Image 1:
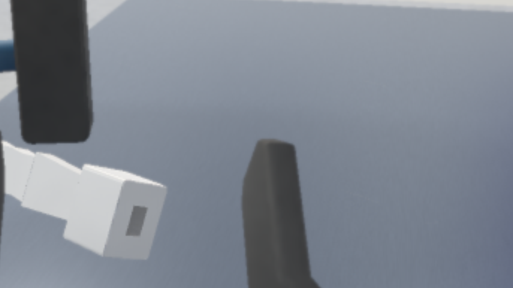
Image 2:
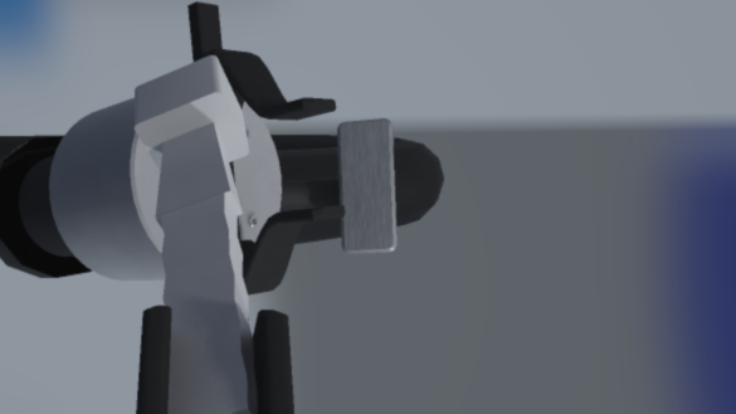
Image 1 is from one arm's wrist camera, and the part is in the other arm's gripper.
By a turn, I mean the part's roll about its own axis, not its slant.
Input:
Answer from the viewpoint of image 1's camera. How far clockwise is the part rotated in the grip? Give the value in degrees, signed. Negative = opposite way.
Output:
+27

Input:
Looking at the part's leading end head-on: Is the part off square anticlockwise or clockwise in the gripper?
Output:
Clockwise

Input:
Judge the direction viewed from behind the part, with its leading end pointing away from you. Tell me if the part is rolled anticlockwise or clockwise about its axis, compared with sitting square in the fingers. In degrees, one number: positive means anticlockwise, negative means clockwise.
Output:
+27

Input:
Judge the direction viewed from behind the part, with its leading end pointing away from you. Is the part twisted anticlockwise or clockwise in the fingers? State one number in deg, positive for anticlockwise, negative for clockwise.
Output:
+27

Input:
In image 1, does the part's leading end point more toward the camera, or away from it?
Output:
Toward
